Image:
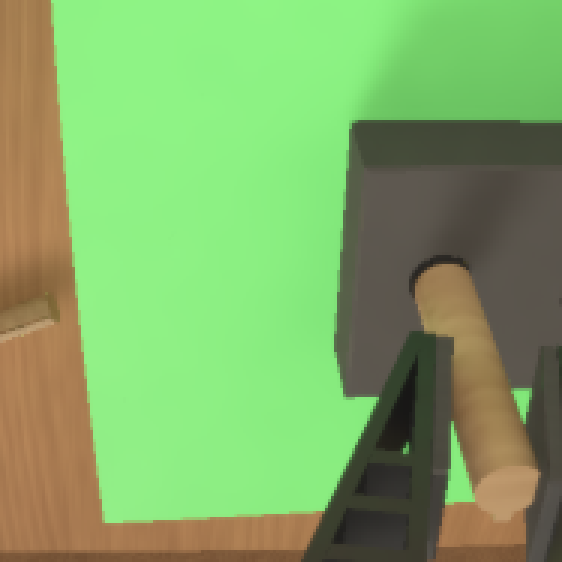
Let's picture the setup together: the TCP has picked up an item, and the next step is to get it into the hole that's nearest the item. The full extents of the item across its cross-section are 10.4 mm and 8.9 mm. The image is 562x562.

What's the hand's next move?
It's lined up and straight, so slide it straight in.
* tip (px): [443, 288]
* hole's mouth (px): [440, 281]
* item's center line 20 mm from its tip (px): [472, 377]
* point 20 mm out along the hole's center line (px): [469, 369]
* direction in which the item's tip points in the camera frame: [-0.13, -0.68, 0.72]
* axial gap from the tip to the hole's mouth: 1.8 mm
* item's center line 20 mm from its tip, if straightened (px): [472, 377]
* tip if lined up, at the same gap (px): [443, 288]
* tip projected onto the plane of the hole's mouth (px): [440, 281]
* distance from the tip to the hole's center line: 0.1 mm
